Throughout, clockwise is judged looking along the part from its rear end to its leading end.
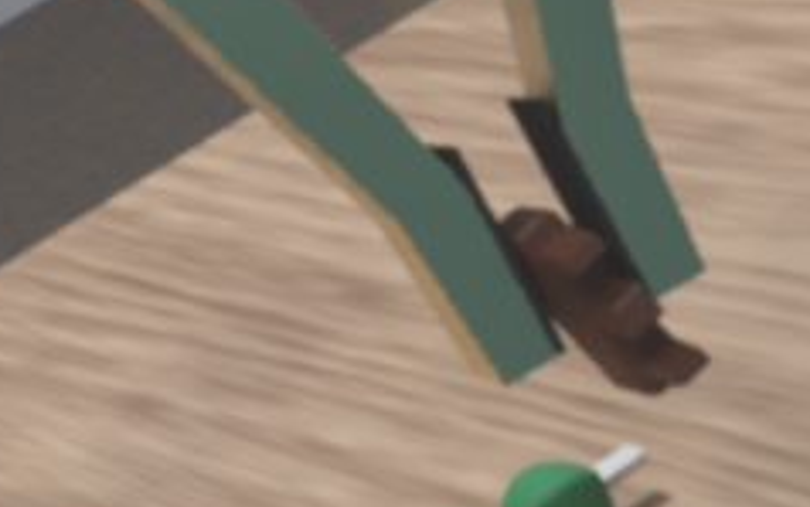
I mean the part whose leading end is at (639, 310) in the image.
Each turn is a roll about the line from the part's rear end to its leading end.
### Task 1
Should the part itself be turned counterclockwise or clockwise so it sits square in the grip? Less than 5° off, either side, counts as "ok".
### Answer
Counterclockwise
